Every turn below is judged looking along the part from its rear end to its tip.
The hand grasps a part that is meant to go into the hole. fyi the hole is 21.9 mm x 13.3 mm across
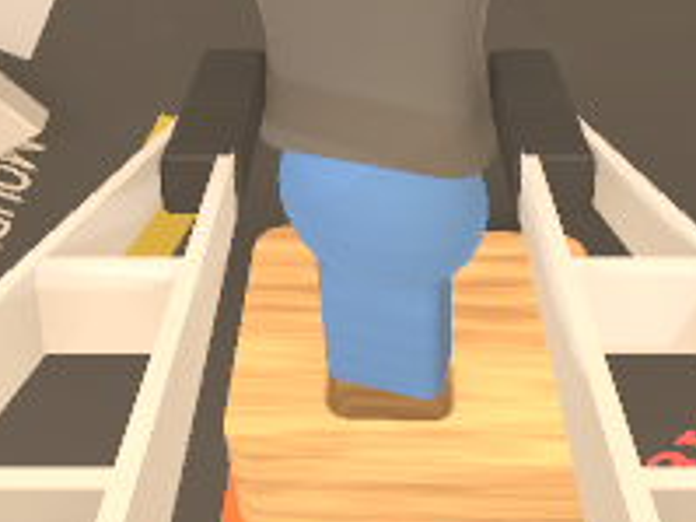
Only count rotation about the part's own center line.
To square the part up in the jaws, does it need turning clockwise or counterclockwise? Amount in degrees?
Counterclockwise, 16 degrees
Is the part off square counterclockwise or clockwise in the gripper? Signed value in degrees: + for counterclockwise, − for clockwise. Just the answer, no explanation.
-16
